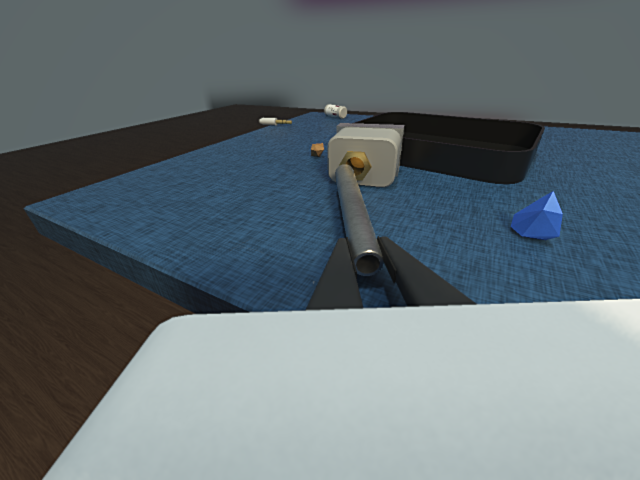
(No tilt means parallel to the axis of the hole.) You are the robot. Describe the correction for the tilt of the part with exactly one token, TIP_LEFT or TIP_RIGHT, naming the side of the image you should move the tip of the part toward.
TIP_RIGHT
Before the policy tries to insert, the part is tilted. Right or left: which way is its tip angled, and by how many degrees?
Left, 19 degrees
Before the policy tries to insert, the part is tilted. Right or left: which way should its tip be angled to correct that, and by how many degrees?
Right, 19 degrees
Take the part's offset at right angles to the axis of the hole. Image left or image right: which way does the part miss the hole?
Image left
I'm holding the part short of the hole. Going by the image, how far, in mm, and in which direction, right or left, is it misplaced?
6.9 mm, left
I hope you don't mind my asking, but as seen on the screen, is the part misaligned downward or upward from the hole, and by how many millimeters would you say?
Downward, 3.5 mm
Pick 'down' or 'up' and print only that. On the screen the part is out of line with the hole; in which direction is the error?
down
